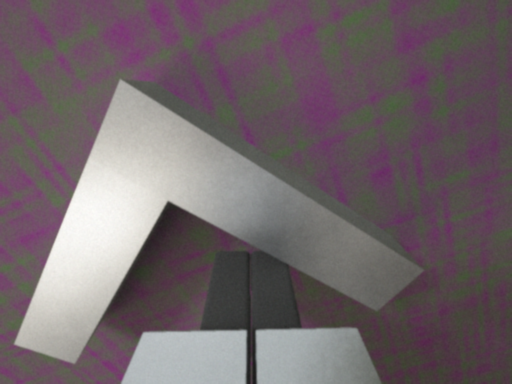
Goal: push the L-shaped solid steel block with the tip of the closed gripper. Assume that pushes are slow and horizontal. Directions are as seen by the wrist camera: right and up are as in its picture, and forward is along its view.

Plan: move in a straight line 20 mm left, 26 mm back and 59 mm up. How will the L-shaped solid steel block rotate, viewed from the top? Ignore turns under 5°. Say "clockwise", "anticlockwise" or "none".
anticlockwise
